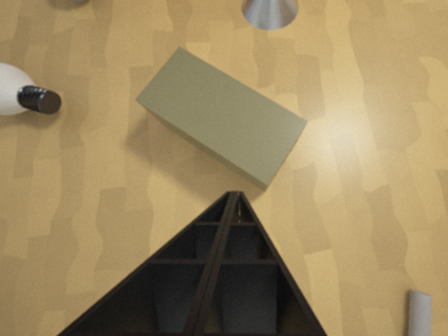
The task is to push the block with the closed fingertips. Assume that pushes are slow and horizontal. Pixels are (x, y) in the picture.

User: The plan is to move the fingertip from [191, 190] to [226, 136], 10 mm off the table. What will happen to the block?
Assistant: It slides along with almost no turn.

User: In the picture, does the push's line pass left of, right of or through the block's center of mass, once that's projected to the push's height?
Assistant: Through it

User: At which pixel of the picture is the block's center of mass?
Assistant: [225, 124]
